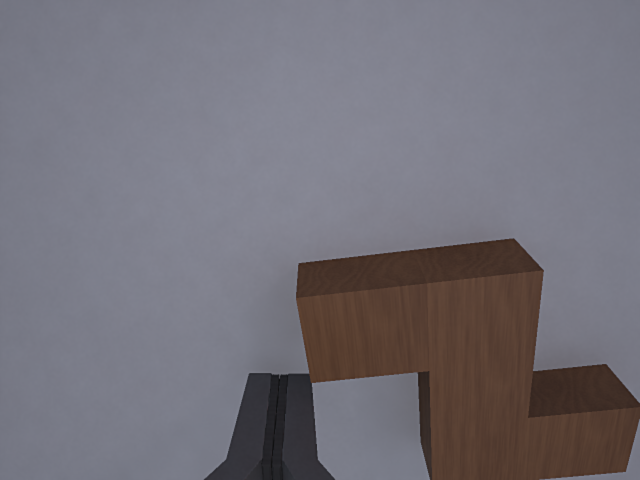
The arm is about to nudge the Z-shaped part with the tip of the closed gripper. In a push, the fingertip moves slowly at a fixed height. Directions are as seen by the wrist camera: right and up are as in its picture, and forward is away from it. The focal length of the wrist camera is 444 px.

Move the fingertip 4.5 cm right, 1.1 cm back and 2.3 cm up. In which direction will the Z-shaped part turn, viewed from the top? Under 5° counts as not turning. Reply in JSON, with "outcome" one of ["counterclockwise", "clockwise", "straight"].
{"outcome": "clockwise"}
